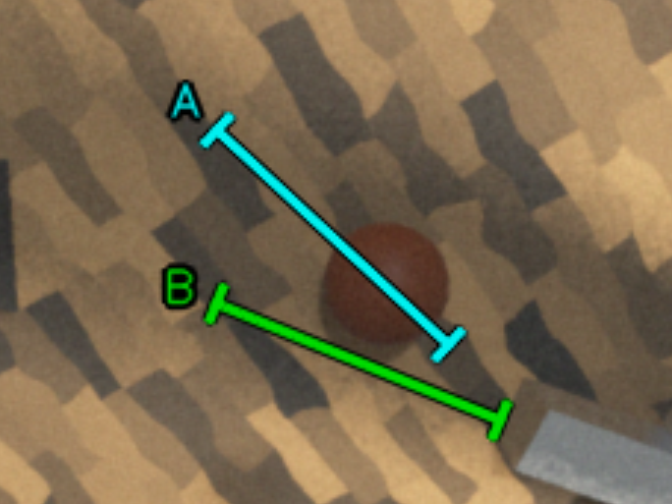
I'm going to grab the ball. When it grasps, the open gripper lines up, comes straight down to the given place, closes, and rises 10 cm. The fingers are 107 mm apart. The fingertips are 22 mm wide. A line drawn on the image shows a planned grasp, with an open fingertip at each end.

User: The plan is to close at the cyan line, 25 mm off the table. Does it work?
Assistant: Yes.
